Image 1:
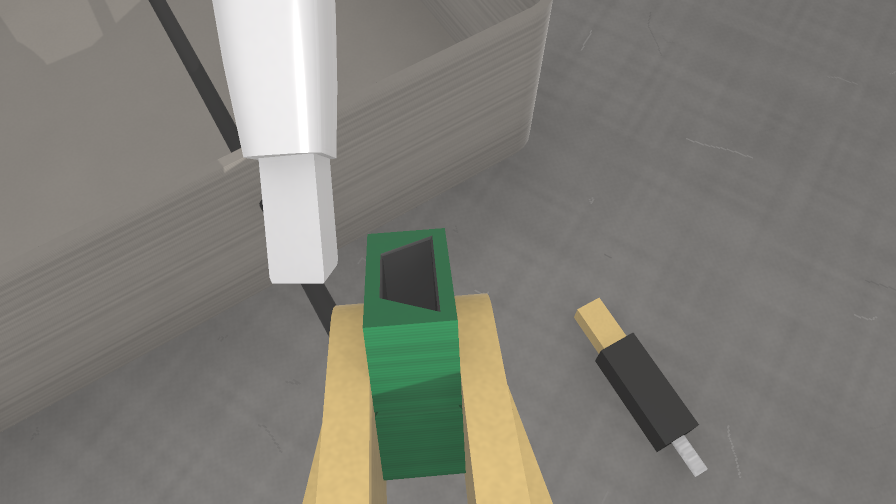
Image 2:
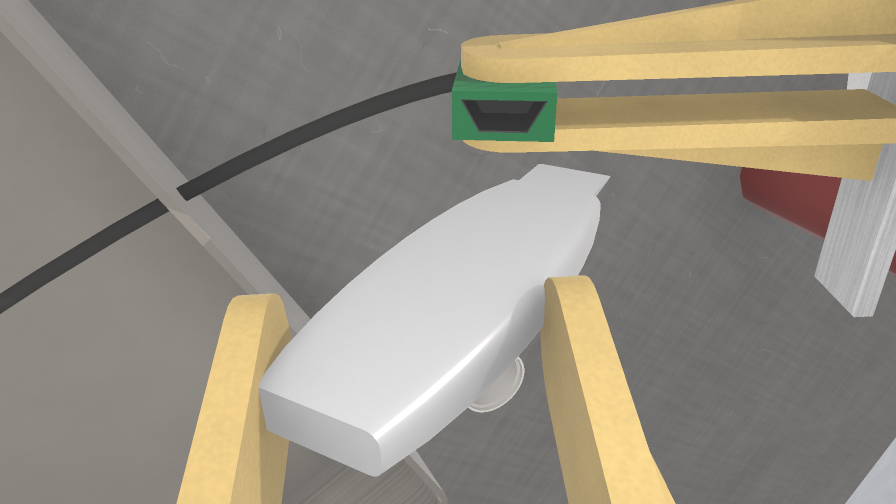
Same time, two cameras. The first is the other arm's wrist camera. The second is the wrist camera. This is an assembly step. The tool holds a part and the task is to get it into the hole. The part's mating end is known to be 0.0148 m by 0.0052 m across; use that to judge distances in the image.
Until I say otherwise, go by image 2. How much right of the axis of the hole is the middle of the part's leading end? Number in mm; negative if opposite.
13.3

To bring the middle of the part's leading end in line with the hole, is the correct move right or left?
left
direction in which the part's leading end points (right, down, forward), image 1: [0.07, 0.99, 0.10]

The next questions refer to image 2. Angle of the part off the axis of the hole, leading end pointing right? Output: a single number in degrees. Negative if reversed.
25

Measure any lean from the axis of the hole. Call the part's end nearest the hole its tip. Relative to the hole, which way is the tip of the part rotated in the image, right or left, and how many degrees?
Right, 25 degrees
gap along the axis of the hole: 9.7 mm
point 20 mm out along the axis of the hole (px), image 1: [393, 115]
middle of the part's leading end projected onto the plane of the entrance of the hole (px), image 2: [571, 162]
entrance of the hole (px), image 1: [408, 272]
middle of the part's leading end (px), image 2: [574, 181]

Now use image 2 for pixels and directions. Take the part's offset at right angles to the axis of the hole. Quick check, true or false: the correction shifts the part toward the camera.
True

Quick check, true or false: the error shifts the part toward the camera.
False
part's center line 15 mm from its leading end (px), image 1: [291, 119]

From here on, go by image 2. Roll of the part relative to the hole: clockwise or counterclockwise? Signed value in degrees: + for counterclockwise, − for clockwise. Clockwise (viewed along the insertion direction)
1

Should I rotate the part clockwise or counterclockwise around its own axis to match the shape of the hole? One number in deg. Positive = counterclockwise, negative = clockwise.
-1
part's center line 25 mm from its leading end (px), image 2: [519, 233]
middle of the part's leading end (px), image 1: [305, 275]

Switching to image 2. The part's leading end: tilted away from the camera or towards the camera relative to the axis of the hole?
away

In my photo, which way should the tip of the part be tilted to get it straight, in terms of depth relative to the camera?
Toward the camera
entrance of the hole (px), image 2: [503, 116]
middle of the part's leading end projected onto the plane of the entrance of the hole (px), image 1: [319, 353]
